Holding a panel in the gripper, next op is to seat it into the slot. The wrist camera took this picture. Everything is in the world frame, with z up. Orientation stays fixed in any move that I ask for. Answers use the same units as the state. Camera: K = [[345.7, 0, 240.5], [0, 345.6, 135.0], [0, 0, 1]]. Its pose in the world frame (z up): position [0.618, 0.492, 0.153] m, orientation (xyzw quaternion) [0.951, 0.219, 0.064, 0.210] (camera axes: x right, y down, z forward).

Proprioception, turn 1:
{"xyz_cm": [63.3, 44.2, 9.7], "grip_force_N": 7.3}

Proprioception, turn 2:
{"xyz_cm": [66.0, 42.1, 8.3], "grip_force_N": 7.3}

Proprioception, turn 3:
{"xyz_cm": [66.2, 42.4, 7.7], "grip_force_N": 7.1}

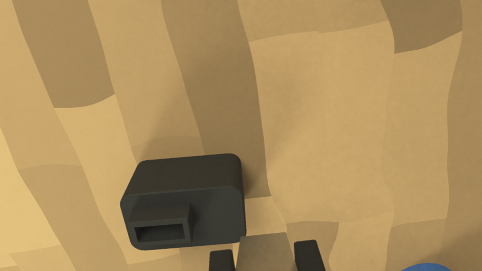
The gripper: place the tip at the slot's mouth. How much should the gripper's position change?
[-3.5, -2.3, -1.1]

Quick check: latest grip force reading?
7.1 N

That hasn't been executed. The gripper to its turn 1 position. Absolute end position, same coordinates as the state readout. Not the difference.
[63.3, 44.2, 9.7]
